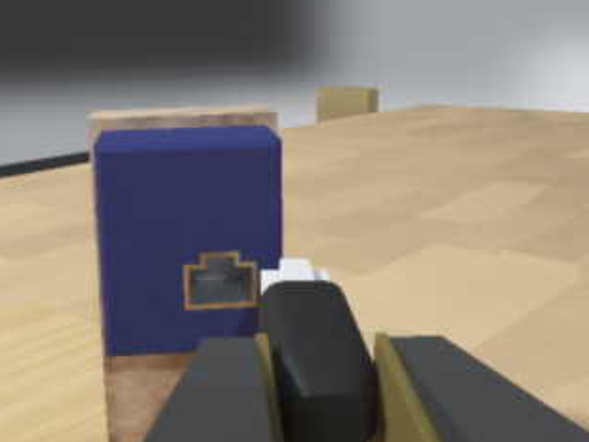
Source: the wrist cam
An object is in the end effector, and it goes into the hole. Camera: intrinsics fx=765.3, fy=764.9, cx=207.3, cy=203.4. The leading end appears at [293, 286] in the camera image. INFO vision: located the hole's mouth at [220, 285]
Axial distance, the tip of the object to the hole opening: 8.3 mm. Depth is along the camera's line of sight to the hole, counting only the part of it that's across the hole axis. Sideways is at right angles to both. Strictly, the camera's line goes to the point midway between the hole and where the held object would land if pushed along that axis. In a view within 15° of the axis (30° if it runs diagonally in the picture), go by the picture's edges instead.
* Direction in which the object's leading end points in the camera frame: [0.01, -0.27, 0.96]
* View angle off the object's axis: 22 deg
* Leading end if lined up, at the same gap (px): [224, 300]
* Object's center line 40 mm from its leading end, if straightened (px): [347, 385]
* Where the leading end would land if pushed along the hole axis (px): [285, 273]

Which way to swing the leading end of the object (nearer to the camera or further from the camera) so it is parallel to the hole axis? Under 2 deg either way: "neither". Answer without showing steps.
neither

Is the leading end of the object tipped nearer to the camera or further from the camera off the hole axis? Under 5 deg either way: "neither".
neither

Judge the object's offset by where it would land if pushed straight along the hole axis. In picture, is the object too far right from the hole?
Yes

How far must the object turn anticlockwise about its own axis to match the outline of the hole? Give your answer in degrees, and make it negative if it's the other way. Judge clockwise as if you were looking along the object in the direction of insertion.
0

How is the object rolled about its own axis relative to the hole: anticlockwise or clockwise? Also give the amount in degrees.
0 deg

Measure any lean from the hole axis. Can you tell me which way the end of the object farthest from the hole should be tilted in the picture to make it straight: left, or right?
Right
